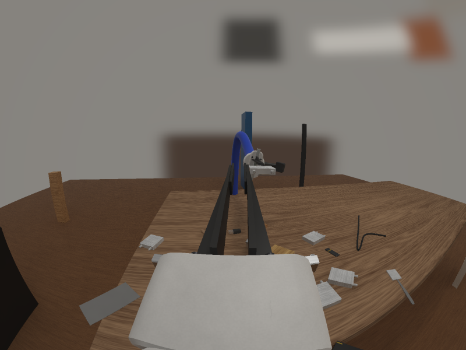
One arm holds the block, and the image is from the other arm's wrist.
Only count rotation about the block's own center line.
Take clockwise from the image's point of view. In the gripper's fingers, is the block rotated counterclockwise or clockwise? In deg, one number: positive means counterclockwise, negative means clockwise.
+12

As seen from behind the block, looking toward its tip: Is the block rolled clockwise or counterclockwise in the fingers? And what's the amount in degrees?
clockwise, 12°
